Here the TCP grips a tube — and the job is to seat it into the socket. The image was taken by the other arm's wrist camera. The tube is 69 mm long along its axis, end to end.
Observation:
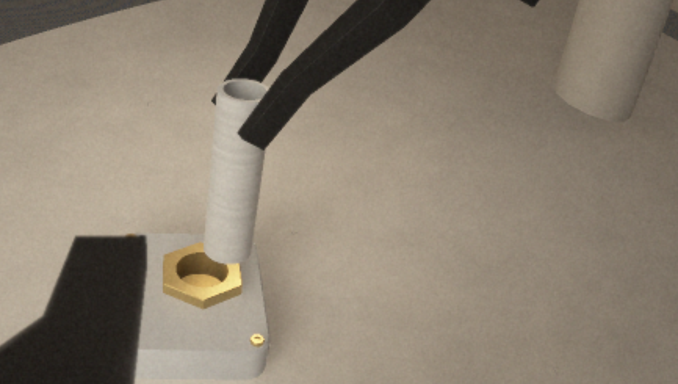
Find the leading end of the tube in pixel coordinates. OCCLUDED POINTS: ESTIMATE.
(227, 248)

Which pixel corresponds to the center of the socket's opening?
(202, 269)

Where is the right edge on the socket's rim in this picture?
(228, 271)

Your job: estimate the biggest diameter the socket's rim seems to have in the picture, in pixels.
53 px

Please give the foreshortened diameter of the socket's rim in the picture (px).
35 px

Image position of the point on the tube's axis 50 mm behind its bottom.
(239, 137)

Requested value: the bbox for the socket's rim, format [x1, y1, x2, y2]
[176, 252, 228, 287]

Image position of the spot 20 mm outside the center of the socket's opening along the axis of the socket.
(205, 229)

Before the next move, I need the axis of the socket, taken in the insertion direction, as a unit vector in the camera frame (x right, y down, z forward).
[-0.05, 0.74, 0.67]

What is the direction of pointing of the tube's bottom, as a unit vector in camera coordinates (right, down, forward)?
[-0.05, 0.75, 0.66]

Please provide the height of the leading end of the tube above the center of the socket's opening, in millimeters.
7 mm

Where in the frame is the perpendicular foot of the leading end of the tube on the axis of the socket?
(203, 255)

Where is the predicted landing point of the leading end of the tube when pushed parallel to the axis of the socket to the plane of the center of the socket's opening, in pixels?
(225, 262)

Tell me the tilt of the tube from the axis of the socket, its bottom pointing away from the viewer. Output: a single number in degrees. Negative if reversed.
-0.5

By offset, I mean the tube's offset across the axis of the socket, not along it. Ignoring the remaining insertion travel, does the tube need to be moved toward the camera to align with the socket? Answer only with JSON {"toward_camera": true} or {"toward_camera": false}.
{"toward_camera": true}

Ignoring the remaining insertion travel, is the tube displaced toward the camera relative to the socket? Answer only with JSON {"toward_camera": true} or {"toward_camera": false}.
{"toward_camera": false}

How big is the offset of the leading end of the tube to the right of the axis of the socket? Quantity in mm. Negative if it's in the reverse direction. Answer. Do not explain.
+9

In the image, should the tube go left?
Yes
